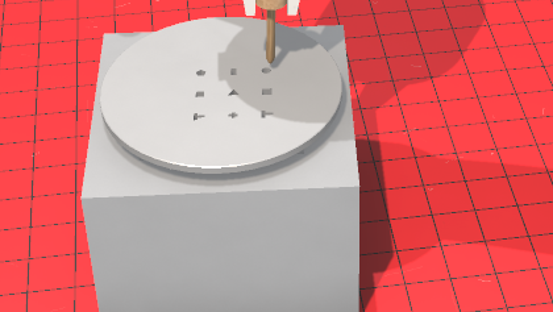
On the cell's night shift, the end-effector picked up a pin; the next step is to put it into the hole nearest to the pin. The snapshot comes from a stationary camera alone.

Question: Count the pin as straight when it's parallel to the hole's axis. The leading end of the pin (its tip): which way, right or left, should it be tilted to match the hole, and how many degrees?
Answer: Right, 3°

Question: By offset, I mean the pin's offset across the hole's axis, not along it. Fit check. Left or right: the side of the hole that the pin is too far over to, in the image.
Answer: Right

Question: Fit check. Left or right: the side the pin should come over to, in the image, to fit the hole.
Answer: Left

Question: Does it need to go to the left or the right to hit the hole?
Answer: left
